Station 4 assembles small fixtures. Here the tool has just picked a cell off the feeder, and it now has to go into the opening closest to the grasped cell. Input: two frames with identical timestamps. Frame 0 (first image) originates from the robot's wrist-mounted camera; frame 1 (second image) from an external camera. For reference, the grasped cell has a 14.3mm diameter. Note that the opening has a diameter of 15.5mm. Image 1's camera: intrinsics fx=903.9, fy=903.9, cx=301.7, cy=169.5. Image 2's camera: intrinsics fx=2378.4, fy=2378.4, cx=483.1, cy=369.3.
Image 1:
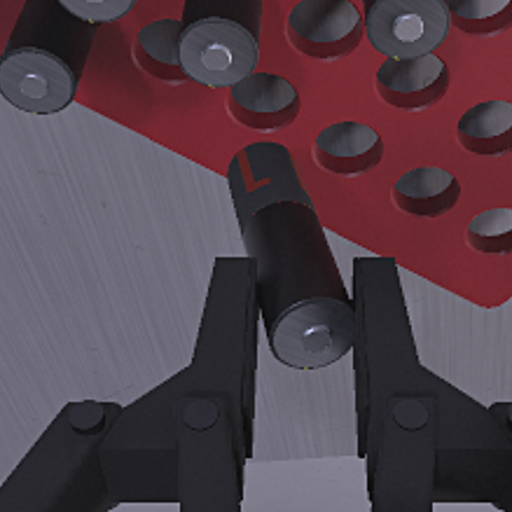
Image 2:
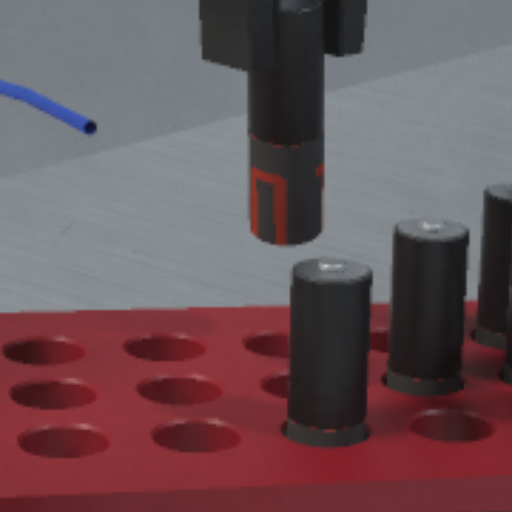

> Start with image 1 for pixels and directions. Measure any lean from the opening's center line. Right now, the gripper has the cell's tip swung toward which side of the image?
Left
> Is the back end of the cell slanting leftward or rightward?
It slants rightward.
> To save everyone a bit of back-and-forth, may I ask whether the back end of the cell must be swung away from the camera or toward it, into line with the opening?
Away
